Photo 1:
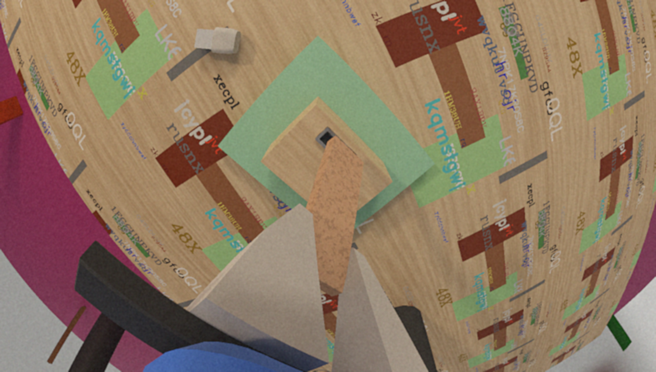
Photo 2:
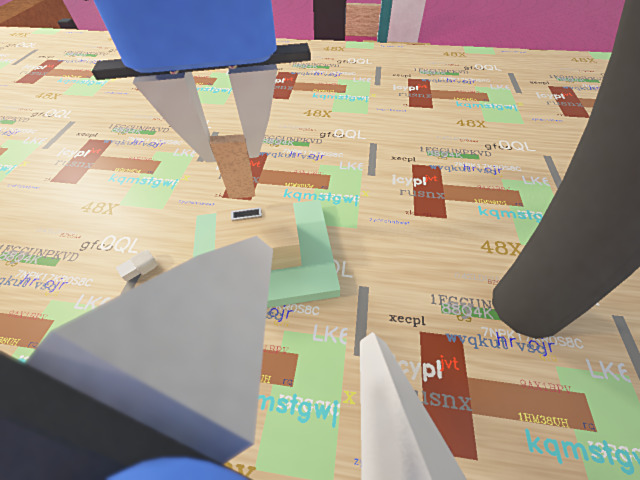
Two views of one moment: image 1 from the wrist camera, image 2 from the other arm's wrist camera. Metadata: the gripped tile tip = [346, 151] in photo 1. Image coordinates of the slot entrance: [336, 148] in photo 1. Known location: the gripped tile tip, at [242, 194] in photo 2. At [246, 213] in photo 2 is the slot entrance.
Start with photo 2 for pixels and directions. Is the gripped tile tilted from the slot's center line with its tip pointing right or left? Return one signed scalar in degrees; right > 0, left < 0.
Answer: -1

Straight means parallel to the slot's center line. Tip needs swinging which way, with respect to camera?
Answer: Toward the camera.

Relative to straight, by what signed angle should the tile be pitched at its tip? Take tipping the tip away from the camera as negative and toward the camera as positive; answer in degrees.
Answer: +19°

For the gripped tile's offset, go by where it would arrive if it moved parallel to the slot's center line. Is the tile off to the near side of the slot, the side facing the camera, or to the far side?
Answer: far

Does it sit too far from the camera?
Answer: Yes.
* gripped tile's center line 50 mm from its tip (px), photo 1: [332, 211]
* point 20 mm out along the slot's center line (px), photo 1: [337, 158]
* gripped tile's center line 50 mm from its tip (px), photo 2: [235, 167]
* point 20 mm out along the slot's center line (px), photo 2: [242, 199]
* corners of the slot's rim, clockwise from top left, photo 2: [233, 212], [258, 208], [259, 214], [233, 217]
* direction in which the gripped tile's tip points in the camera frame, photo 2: [-0.10, 0.33, 0.94]
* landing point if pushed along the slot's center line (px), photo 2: [246, 208]
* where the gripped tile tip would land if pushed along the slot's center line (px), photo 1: [344, 141]

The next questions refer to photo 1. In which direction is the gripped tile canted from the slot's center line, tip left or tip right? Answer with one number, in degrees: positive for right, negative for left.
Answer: 13

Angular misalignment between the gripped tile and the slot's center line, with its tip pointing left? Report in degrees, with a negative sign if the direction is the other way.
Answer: -13
